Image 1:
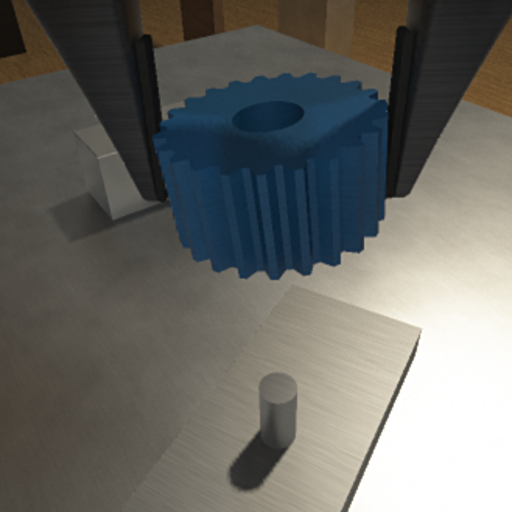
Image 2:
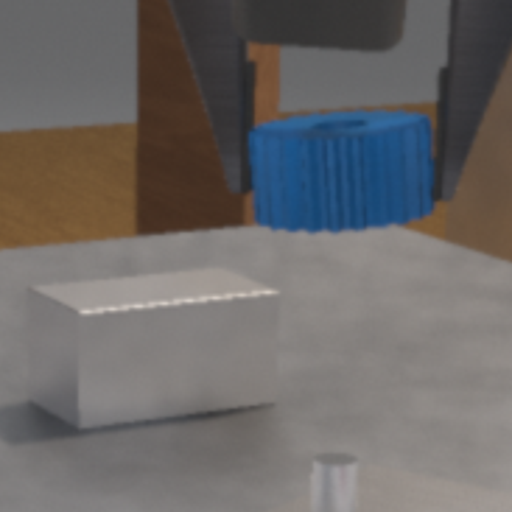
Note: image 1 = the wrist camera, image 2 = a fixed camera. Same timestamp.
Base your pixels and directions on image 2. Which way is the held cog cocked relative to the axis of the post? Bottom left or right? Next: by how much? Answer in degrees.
5° right
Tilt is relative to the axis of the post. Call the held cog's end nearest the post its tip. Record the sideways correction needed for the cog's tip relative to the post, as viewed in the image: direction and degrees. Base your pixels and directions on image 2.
Left, 5°
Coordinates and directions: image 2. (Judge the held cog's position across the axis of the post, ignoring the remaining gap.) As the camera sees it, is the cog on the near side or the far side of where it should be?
the near side
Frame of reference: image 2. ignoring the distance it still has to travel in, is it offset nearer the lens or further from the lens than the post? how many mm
nearer the lens, 3 mm
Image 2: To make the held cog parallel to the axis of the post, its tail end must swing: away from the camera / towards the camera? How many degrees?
0°
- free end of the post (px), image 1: (278, 387)
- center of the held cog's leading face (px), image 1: (278, 212)
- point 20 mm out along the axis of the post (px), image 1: (277, 343)
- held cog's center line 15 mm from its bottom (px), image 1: (271, 152)
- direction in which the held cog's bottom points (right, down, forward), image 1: [0.13, 0.77, 0.63]
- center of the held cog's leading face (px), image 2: (344, 214)
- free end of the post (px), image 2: (335, 459)
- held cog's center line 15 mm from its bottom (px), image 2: (341, 156)
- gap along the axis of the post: 67 mm
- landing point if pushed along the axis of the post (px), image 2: (335, 462)
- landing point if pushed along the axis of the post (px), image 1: (279, 396)
